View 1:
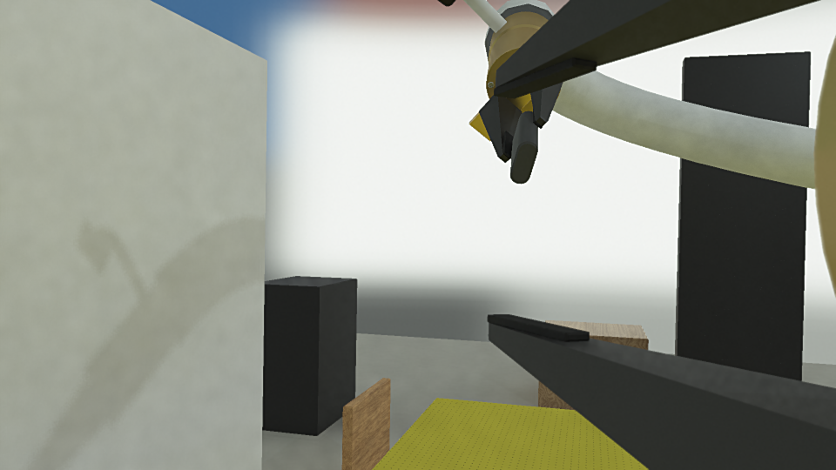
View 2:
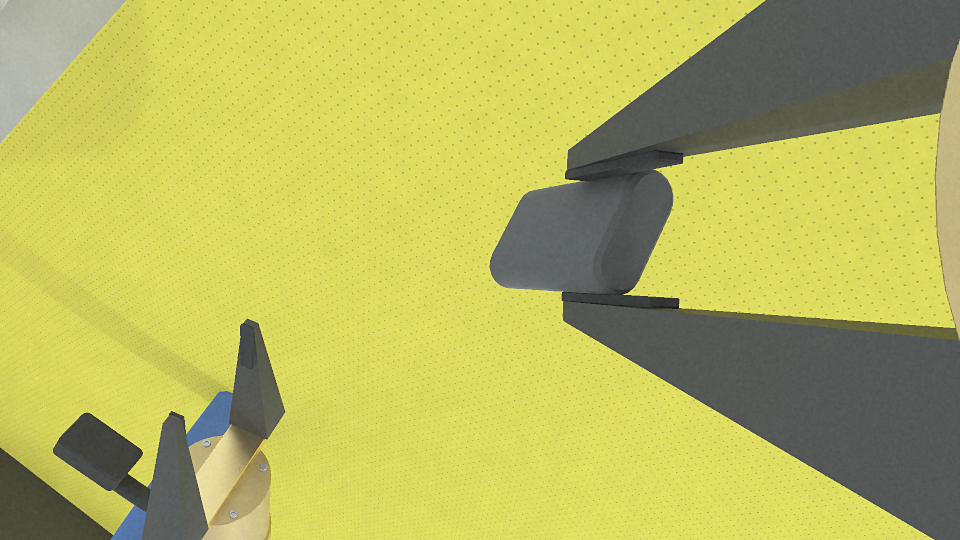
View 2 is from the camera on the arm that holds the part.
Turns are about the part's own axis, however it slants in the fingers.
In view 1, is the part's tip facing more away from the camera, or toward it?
toward
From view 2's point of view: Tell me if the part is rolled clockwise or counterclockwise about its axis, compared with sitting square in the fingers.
clockwise
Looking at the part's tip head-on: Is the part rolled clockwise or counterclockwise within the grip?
counterclockwise
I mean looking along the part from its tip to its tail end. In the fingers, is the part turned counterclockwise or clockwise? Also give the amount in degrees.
counterclockwise, 27.9°
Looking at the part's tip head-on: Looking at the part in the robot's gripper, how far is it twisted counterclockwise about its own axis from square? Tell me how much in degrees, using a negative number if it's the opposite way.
27.9
